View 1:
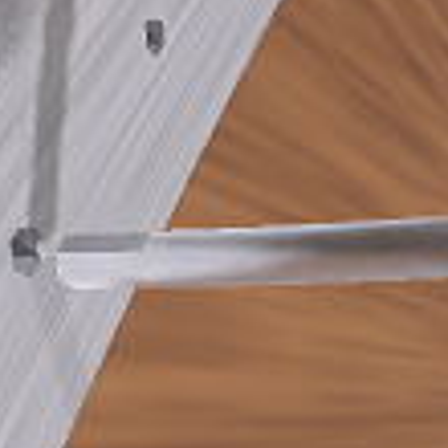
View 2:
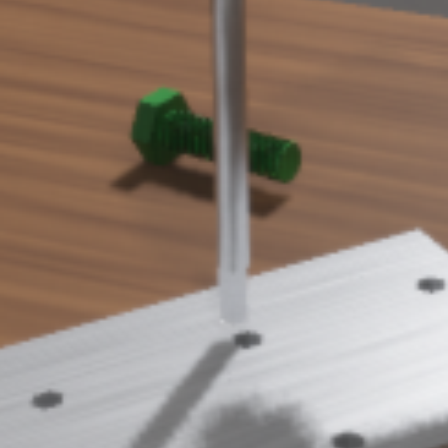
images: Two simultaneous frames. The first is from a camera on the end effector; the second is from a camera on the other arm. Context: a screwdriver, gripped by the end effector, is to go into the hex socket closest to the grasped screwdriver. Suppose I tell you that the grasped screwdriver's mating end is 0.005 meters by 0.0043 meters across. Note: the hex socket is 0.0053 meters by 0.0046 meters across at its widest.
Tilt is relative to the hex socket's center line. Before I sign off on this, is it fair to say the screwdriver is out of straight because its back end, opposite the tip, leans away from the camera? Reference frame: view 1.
No
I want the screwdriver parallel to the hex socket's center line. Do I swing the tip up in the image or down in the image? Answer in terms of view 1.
Up
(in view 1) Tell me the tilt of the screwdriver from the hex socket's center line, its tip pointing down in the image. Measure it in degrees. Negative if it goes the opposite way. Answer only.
4
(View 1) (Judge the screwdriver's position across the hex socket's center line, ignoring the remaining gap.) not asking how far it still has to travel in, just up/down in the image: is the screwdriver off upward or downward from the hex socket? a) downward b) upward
a
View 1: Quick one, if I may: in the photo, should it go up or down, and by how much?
Up, 1 mm
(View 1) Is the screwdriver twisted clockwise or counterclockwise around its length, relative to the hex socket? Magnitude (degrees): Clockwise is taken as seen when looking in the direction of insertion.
Unclear from this view: probably between 18° clockwise and 11° counterclockwise. I'd look again from closer, or from another side.
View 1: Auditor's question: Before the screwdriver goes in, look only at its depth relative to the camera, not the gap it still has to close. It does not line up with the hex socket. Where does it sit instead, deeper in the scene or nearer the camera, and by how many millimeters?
Deeper in the scene, 2 mm
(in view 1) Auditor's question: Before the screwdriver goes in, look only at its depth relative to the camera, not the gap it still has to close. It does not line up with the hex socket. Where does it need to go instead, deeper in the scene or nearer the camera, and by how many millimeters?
Nearer the camera, 2 mm
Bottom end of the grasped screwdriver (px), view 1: (68, 262)
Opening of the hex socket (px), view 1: (26, 249)
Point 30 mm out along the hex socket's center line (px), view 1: (324, 265)
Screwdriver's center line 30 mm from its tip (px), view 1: (360, 251)
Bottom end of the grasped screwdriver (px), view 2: (234, 316)
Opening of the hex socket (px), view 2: (246, 339)
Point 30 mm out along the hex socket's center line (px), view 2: (234, 165)
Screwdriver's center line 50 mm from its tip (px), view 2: (228, 22)
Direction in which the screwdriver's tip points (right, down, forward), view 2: [-0.04, 0.72, 0.69]
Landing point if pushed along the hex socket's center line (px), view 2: (235, 335)
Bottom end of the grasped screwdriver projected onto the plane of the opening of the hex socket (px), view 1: (38, 259)
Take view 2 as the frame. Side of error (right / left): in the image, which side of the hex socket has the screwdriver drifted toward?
Left
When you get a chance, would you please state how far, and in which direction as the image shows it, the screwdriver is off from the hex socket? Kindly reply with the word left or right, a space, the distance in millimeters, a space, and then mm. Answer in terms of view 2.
left 2 mm
